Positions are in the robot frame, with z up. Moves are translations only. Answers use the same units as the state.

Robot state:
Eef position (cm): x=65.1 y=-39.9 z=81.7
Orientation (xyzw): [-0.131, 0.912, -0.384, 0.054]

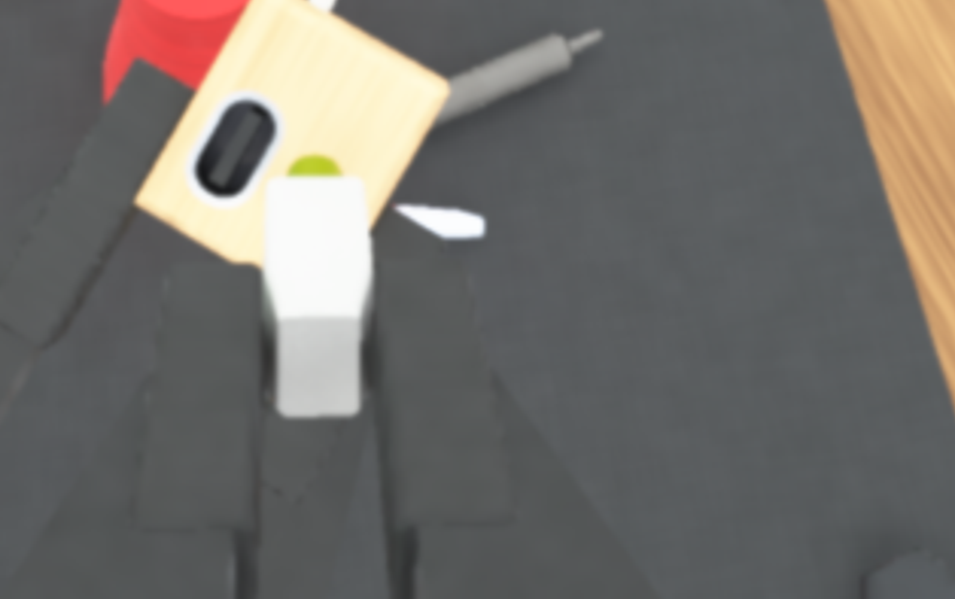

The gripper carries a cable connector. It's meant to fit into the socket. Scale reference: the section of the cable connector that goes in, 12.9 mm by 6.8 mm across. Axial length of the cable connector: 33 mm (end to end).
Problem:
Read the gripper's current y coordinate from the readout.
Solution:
-39.9
